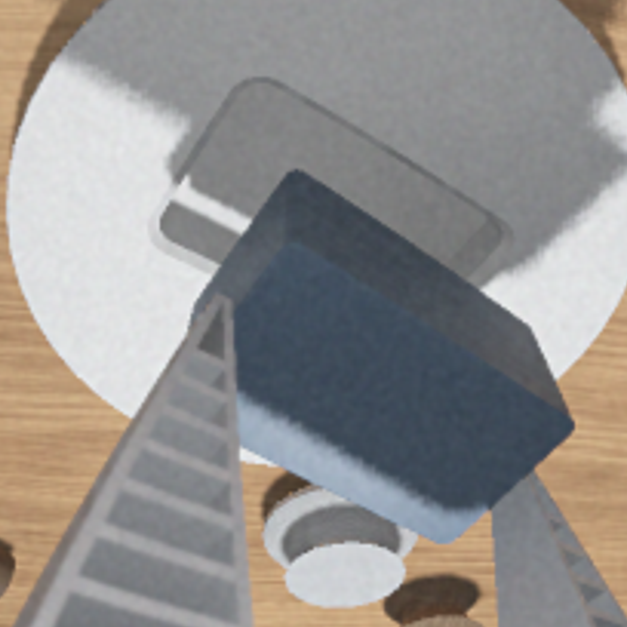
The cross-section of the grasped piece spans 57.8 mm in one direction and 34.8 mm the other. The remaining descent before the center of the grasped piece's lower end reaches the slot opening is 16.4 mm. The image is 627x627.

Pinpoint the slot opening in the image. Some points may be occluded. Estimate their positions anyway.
[334, 234]
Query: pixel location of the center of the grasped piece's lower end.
[367, 318]
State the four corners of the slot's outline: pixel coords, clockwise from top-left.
[252, 77], [513, 238], [398, 358], [149, 237]
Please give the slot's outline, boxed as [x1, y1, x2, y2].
[149, 77, 513, 358]
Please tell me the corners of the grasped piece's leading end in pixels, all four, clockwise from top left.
[294, 167], [532, 330], [425, 440], [192, 309]
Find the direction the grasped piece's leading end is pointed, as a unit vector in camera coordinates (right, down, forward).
[-0.09, -0.62, 0.78]
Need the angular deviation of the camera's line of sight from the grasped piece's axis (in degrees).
31°
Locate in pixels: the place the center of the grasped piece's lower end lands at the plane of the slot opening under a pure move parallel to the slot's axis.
[360, 268]
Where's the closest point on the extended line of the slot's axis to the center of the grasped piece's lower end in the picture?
[339, 282]
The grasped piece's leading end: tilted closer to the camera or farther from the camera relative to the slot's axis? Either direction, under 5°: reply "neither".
farther
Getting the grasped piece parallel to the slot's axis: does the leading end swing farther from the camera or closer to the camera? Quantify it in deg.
closer, 8°
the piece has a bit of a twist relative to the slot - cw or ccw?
cw
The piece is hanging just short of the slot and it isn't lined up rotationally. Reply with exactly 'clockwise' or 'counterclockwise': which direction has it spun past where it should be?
clockwise
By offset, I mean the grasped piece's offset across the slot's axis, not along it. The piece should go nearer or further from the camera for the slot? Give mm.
Nearer, 9.2 mm.
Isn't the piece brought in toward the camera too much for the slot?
No
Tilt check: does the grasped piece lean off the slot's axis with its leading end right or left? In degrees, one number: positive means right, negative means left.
0
